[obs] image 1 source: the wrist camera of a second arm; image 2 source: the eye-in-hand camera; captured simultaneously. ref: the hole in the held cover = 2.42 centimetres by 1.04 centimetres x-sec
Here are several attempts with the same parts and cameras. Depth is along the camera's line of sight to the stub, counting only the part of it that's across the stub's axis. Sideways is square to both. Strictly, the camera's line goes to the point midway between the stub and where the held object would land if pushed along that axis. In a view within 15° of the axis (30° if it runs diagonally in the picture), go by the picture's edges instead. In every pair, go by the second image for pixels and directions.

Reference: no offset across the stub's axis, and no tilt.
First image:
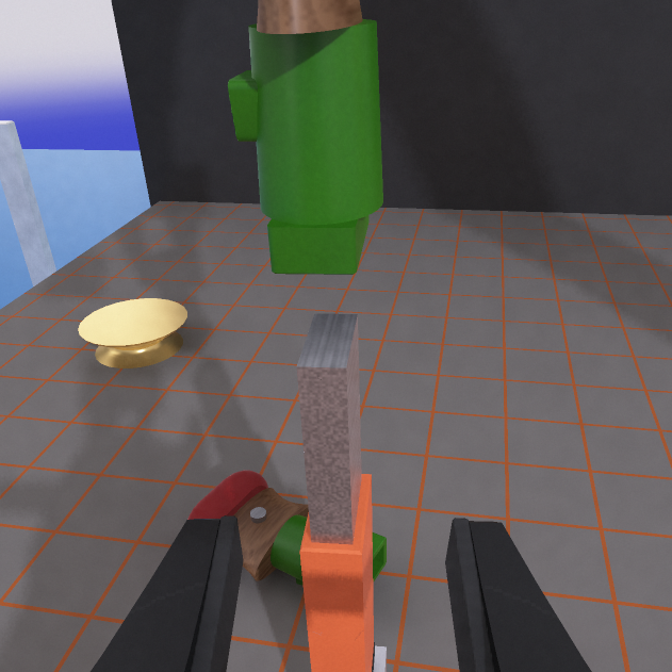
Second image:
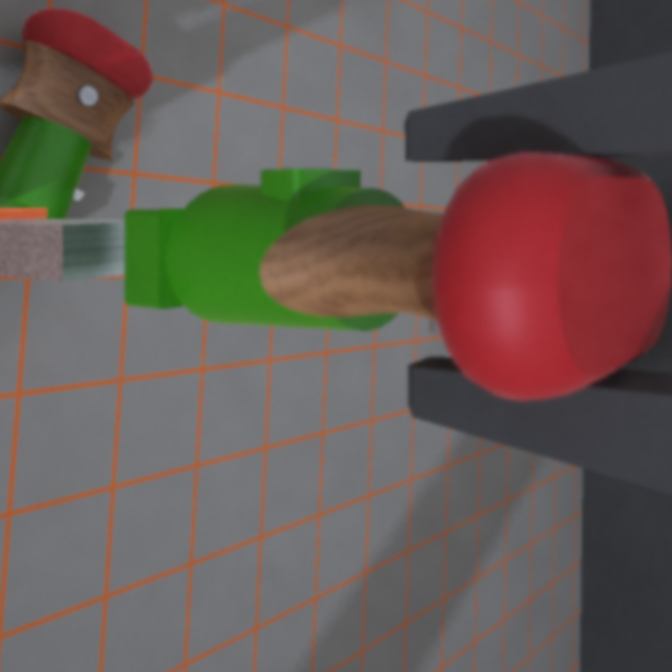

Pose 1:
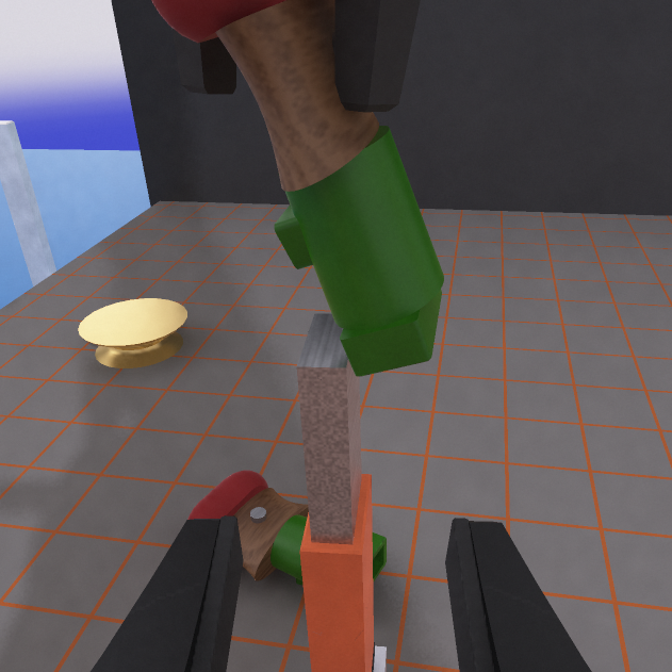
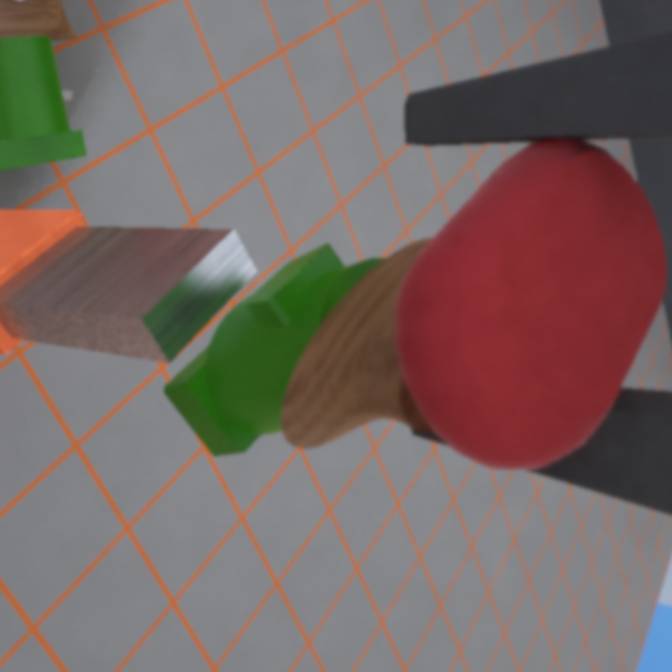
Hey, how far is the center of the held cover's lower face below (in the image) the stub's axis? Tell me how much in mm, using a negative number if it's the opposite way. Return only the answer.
11.4

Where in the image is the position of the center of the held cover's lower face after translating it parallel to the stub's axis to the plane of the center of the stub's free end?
x=235, y=365

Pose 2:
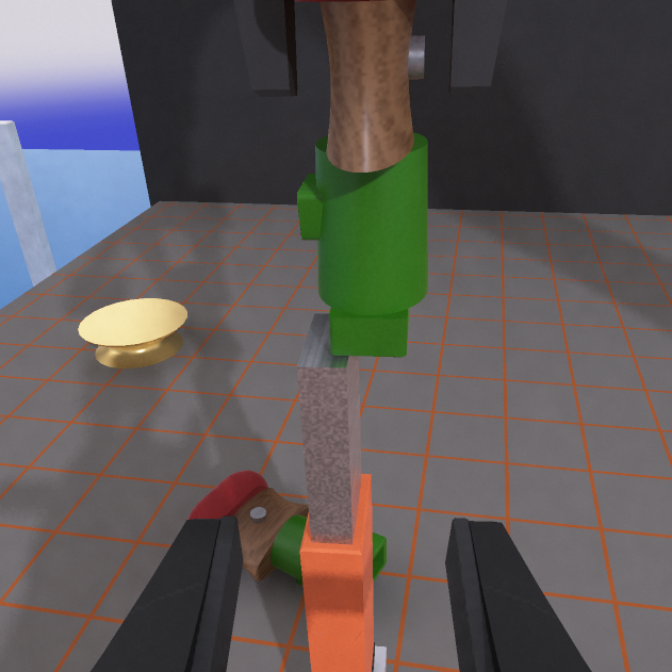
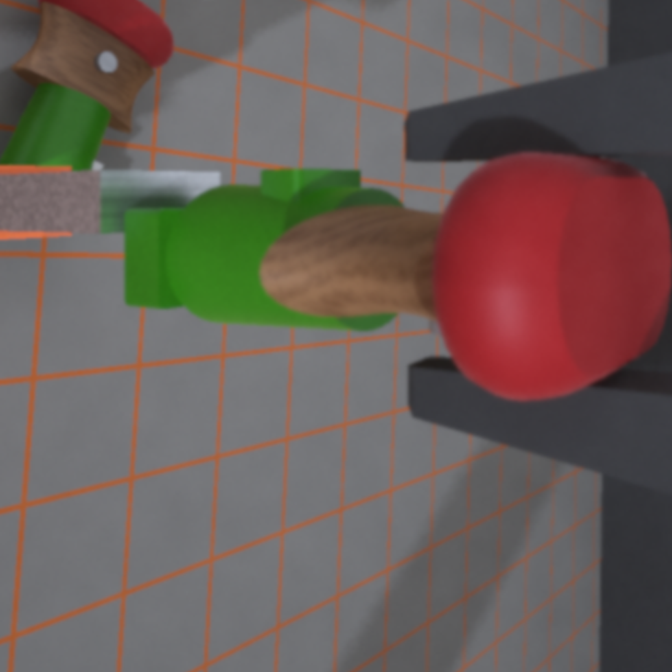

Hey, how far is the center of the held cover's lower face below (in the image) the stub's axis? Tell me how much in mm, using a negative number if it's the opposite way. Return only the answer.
8.3

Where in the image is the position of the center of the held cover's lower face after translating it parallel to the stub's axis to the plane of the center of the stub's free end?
x=195, y=251

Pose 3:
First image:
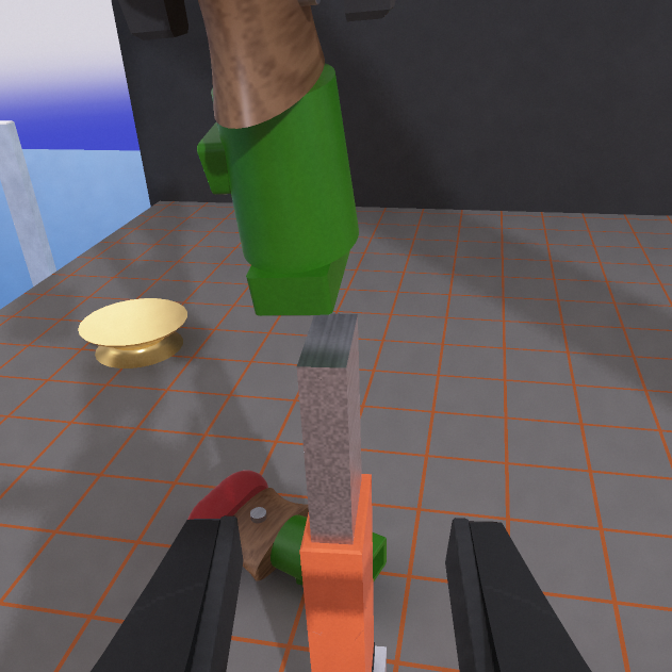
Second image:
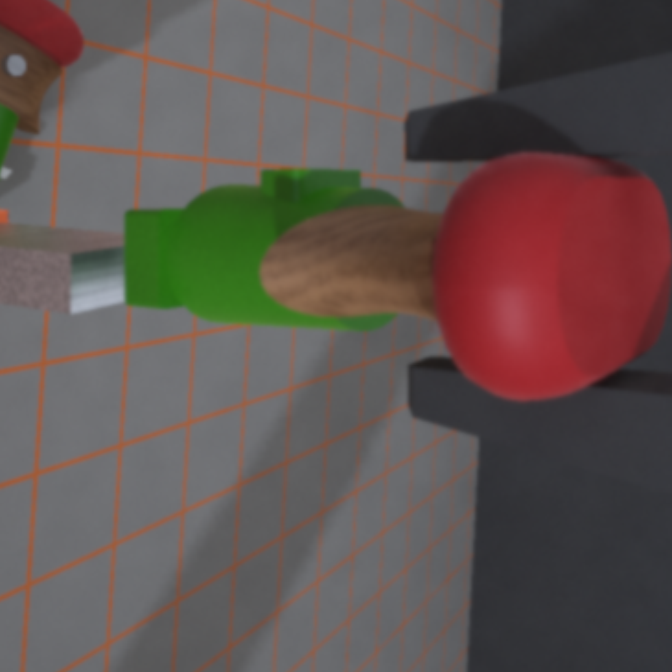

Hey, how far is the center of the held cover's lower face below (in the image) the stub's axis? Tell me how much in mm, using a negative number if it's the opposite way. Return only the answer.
-4.8

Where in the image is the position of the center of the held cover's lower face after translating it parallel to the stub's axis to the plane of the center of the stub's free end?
x=141, y=246

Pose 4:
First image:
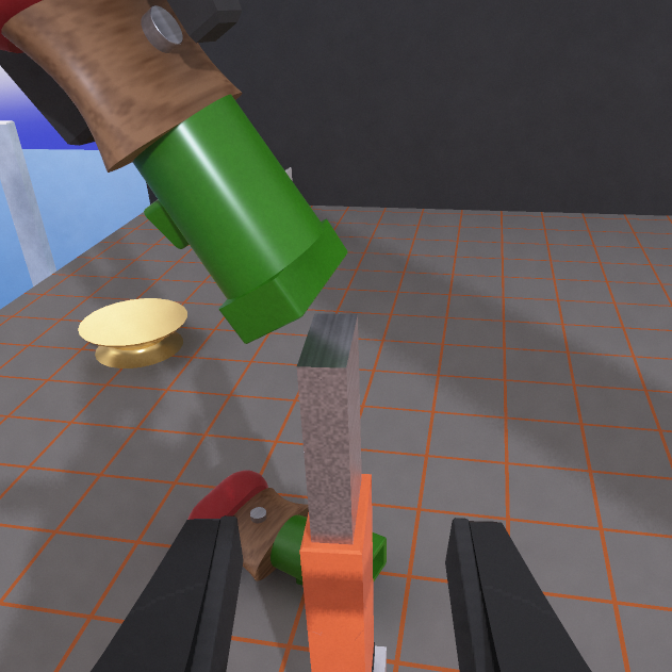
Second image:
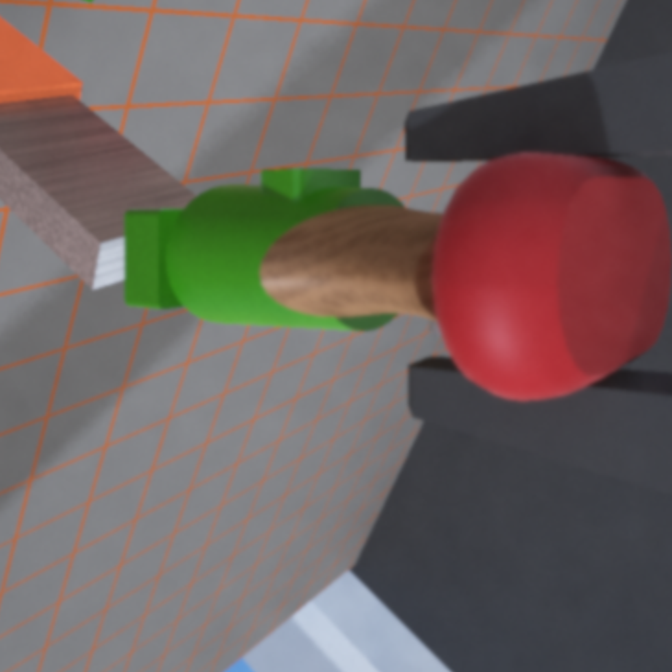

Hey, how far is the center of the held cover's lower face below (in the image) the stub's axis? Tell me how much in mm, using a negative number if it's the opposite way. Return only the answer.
-4.0

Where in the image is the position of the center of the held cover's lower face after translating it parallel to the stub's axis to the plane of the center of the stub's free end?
x=163, y=222
